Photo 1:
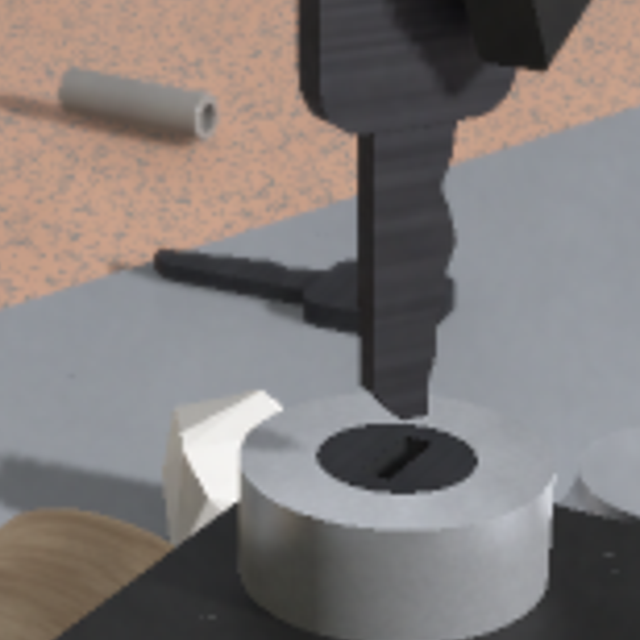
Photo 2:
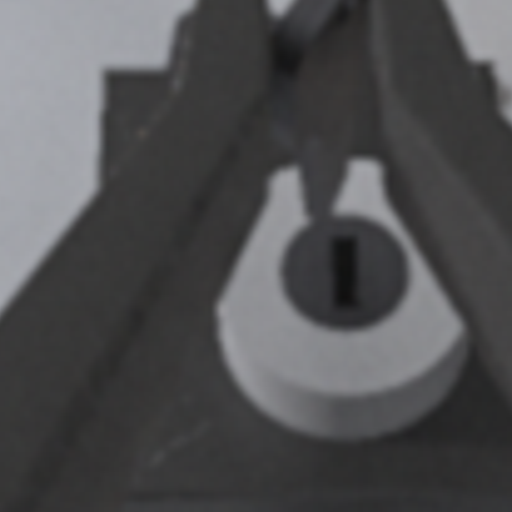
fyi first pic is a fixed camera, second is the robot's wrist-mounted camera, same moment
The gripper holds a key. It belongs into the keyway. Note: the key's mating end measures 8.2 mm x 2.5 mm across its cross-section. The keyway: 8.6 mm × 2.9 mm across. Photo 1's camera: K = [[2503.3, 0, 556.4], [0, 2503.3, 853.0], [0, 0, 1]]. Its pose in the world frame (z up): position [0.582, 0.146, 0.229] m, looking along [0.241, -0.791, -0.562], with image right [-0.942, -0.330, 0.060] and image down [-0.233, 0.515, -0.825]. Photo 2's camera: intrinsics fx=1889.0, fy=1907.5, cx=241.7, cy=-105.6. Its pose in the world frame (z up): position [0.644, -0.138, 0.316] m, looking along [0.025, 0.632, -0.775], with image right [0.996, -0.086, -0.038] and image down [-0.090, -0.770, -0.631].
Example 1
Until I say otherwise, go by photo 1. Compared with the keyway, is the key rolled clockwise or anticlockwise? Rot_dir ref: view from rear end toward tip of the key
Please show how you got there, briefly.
Across its tip, its midline runs from (395, 416) to (420, 410)
Matched to the keyway, that would run from (401, 418) to (414, 408)
So it's rolled about 32° clockwise
So: clockwise
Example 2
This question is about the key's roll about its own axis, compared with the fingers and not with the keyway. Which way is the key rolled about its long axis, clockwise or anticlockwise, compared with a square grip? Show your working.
Across its tip, its midline runs from (395, 416) to (420, 410)
Square in the fingers, that would run from (401, 418) to (414, 408)
So it's rolled about 32° clockwise
So: clockwise
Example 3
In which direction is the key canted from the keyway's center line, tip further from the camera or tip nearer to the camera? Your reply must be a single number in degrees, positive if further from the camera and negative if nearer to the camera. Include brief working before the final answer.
If it were straight, the key would be seen about 66° from end-on
It's seen about 68° from end-on
Its rear end leans 68 - 66 = 2° further from the camera, so its tip points nearer to the camera
So: -2
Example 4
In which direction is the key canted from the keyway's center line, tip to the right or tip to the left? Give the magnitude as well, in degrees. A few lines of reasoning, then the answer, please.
Tip at (407, 413)
30 mm back along its center line: (410, 55)
If it were straight, that would be at (417, 59)
The difference has a component of 8.0 px to the left
At about 12.77 px/mm, that's 8.0 / 12.77 = 0.6 mm
Its rear end leans asin(0.6 / 30) = 1° that way, so its tip points to the right
So: right, 1°
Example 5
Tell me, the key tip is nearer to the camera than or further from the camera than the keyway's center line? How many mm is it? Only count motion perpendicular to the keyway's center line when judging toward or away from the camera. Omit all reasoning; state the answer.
nearer, 4.4 mm
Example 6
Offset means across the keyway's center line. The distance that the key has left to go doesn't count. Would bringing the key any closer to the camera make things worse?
Yes
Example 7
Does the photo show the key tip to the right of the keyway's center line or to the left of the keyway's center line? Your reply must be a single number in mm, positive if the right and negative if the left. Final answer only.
0.8
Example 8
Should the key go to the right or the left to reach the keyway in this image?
The left
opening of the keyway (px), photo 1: (397, 457)
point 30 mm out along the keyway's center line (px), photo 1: (406, 120)
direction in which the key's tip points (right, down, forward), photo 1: [-0.04, 0.85, 0.53]
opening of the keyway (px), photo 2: (345, 271)
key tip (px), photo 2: (318, 212)
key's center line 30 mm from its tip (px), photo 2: (328, 56)
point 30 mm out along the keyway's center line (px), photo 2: (346, 119)
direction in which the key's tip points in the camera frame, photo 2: [0.00, 0.61, 0.79]
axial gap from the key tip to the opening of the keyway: 6.3 mm
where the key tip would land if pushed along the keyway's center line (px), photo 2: (319, 241)
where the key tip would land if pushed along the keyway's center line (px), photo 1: (405, 480)
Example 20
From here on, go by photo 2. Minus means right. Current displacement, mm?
2.8 mm
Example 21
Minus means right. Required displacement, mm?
-2.8 mm
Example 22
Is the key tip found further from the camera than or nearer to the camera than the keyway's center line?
further
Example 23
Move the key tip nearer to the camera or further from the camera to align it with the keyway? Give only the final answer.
nearer
